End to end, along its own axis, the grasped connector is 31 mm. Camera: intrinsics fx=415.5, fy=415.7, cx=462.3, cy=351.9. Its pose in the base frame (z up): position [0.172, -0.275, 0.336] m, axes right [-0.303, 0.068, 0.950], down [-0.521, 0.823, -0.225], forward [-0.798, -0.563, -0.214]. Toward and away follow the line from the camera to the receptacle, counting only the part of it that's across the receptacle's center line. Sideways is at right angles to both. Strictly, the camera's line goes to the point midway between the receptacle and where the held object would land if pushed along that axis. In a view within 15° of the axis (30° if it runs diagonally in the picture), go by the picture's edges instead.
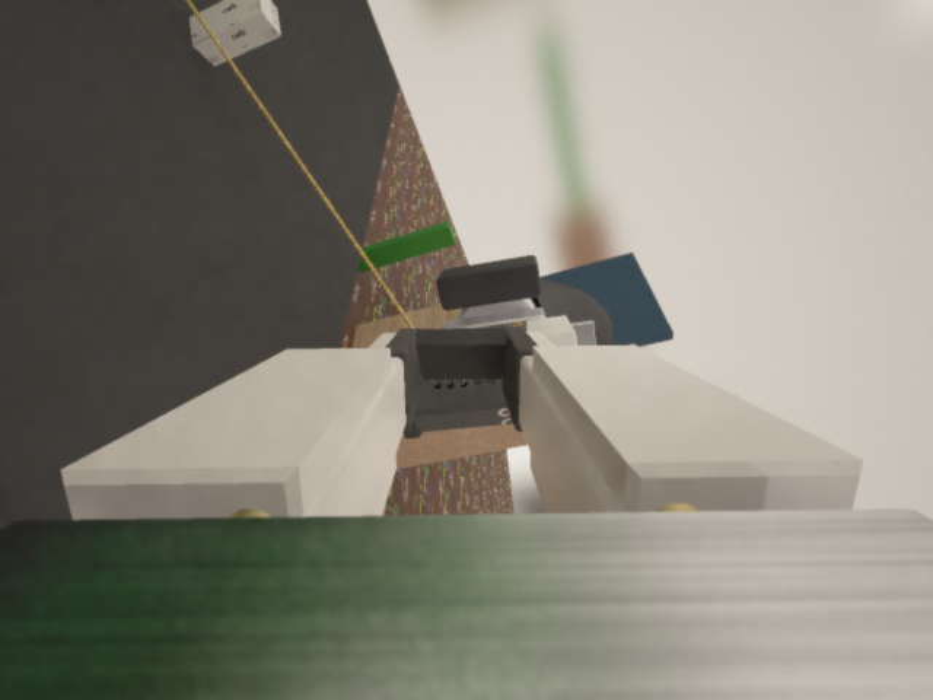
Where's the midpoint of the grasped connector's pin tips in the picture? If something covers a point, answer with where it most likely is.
x=462, y=382

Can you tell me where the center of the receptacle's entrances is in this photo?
x=463, y=383

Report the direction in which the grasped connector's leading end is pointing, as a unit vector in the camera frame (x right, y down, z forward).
[0.00, 0.49, 0.87]

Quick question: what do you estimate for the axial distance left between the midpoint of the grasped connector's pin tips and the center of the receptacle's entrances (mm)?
4.8 mm

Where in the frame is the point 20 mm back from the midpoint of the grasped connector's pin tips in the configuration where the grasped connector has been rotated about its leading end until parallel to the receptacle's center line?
x=448, y=352

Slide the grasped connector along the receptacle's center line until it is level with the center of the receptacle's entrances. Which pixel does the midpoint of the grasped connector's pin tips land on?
x=464, y=388

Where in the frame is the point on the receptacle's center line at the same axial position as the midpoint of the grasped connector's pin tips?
x=460, y=377

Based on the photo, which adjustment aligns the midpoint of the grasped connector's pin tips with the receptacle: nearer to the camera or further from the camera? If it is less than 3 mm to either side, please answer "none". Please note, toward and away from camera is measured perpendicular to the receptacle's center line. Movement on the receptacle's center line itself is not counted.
none

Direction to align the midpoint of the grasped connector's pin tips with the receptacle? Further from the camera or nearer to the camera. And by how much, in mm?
Further, 2.2 mm

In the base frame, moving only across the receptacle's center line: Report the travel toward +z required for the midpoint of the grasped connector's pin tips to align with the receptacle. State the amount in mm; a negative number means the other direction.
-0.4

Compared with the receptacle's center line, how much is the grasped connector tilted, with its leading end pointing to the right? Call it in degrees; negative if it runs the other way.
-10

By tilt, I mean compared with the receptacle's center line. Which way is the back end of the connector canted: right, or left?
It's canted right.

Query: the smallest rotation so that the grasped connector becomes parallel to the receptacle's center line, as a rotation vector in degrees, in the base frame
[0, 12, -5]

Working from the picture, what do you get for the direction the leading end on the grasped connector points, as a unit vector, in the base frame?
[-0.95, -0.09, -0.29]

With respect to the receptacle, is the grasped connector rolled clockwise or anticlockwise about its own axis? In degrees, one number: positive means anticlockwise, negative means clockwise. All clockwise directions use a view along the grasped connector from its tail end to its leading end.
0

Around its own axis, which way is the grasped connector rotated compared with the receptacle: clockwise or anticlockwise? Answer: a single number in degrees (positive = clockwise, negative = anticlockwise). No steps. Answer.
0

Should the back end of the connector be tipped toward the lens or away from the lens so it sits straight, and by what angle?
Away from the lens, 9°

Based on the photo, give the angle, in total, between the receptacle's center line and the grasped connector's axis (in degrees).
13°
